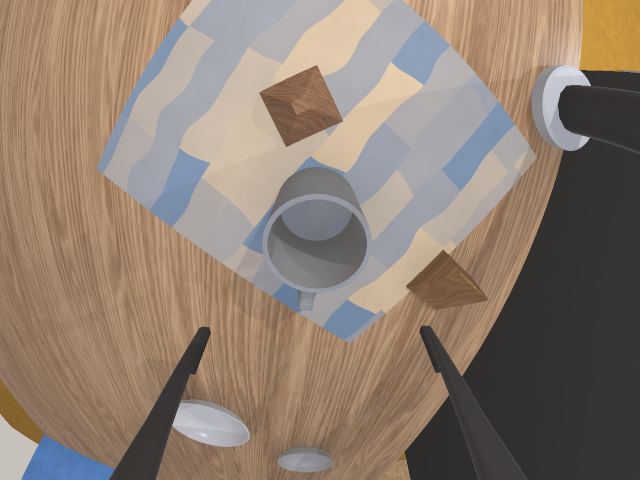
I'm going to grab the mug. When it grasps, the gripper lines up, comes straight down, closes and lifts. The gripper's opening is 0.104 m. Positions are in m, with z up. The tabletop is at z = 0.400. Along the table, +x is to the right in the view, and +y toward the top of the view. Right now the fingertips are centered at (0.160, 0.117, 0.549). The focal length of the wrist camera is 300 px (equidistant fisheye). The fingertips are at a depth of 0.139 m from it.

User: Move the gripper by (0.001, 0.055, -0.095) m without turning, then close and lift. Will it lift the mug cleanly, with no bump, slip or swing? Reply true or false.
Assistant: false

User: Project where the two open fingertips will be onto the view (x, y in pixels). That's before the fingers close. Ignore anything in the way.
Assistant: (240, 173) and (390, 173)

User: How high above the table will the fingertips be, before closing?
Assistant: 0.054 m
